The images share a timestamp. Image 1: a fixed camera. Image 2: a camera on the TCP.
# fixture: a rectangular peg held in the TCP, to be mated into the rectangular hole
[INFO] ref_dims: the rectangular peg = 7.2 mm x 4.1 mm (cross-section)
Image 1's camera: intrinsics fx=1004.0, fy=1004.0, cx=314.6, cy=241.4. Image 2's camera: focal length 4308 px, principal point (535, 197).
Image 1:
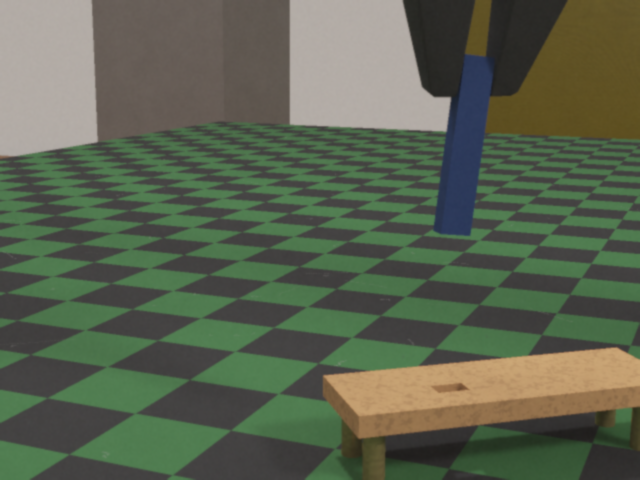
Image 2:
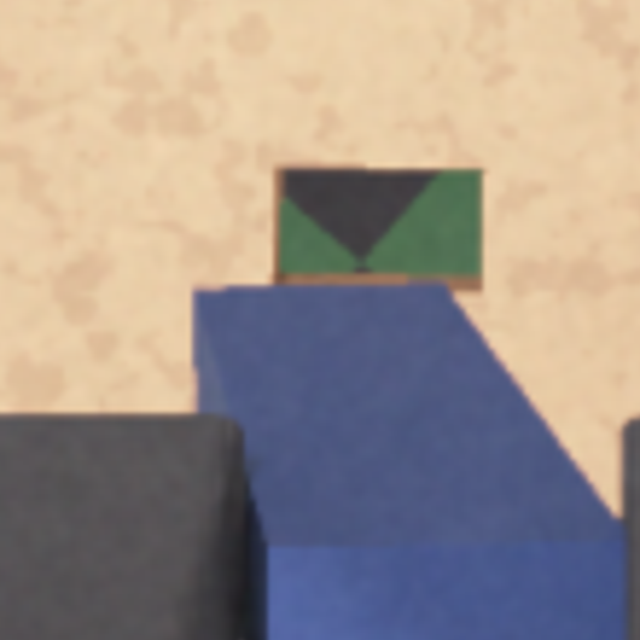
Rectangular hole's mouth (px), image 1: (450, 387)
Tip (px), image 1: (451, 233)
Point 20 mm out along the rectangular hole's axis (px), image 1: (452, 303)
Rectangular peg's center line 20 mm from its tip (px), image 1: (463, 144)
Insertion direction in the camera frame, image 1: [0.00, 0.98, 0.21]
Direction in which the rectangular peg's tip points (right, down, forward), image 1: [-0.11, 0.98, 0.17]
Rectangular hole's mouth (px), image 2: (377, 230)
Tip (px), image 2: (319, 355)
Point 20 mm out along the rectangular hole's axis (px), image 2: (356, 306)
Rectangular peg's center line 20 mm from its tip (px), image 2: (374, 477)
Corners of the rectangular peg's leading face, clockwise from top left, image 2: (192, 287), (444, 283), (445, 424), (194, 429)
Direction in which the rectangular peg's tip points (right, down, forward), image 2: [-0.12, -0.11, 0.99]
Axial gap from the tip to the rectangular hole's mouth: 36.0 mm
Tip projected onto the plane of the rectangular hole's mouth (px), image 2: (366, 207)
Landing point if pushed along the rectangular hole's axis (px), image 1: (446, 386)

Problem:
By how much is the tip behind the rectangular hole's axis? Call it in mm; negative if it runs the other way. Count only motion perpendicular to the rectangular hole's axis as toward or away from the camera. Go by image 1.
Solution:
+0.6

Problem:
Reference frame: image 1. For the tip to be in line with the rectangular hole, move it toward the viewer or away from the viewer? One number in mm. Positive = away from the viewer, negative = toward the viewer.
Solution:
-0.6

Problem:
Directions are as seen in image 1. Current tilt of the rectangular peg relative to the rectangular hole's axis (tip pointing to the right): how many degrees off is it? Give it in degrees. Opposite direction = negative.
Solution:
-6

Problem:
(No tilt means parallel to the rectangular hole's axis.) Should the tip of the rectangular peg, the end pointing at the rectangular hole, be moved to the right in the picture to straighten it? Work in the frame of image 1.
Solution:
Yes

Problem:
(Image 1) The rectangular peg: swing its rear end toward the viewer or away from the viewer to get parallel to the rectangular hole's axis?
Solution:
Toward

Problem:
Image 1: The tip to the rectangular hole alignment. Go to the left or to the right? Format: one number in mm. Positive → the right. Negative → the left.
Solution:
+0.8

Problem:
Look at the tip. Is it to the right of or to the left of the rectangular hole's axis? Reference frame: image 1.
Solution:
Left

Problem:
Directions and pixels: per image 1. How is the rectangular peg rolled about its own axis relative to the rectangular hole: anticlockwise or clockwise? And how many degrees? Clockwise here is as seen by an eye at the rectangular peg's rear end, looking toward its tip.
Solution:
1° anticlockwise

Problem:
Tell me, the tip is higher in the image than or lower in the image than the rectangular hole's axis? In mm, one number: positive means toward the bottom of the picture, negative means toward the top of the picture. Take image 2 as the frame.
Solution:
-0.8

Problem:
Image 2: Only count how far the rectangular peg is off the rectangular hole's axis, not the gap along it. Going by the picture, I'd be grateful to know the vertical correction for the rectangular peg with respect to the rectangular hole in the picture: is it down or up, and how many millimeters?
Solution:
Down, 0.8 mm
